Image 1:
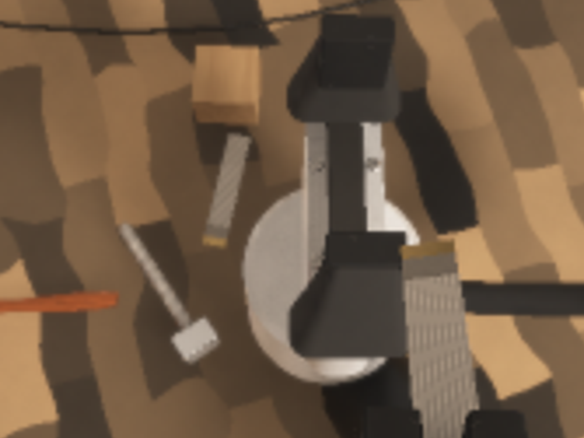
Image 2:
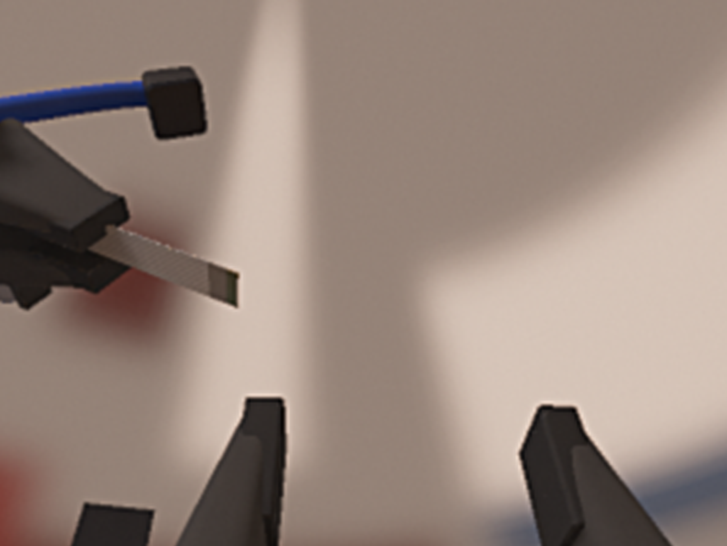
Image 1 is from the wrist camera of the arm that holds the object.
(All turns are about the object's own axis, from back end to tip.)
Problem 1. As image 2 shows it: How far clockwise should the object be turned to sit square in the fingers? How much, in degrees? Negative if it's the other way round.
-13

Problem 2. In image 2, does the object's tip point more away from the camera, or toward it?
Toward

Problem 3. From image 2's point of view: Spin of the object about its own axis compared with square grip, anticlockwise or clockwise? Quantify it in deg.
Clockwise, 13°

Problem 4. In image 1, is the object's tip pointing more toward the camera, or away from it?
Away
